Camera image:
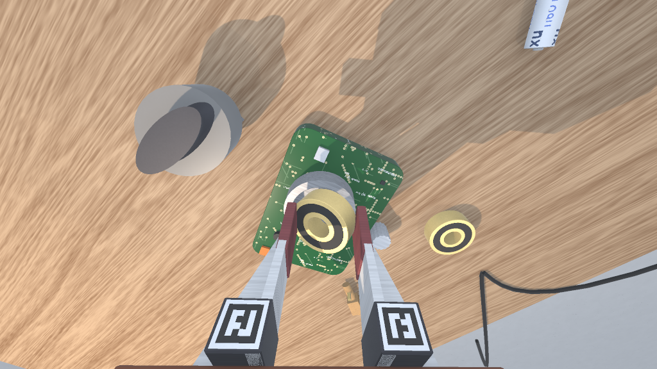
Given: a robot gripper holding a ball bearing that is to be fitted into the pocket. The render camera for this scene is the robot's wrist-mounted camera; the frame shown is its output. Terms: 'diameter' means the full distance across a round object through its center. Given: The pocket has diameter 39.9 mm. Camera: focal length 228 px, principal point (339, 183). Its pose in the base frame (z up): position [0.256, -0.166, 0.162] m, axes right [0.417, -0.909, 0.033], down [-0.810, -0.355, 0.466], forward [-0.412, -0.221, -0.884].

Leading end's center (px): (328, 215)
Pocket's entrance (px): (319, 212)
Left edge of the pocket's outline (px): (291, 211)
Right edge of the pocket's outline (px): (347, 213)
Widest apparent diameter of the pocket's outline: 56 px
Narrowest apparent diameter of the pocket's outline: 46 px
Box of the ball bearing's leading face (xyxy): [302, 188, 356, 240]
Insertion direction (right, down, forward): [-0.03, -0.47, 0.88]
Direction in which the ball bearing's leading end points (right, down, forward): [0.41, -0.41, 0.82]
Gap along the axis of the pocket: 11.4 mm
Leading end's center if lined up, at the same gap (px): (319, 222)
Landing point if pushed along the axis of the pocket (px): (328, 206)
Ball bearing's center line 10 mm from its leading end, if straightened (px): (328, 225)
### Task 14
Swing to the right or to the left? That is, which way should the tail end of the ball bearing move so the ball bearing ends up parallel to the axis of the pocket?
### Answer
Right
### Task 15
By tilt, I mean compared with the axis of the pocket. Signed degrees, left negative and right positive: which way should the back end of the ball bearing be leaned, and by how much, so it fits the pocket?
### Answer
+26°
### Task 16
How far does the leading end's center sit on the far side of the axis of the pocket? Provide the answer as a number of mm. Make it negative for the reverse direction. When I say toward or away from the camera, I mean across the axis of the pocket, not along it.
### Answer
-5.6
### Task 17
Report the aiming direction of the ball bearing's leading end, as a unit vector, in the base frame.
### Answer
[0.17, -0.40, -0.90]
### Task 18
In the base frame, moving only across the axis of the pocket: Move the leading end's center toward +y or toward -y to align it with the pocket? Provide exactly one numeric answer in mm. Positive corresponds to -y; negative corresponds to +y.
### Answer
-3.5
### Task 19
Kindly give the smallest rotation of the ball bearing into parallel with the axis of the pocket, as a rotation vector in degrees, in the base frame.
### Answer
[24, 10, 0]
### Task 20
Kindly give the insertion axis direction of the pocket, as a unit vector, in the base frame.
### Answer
[0.00, 0.00, -1.00]
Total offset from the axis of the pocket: 8.1 mm
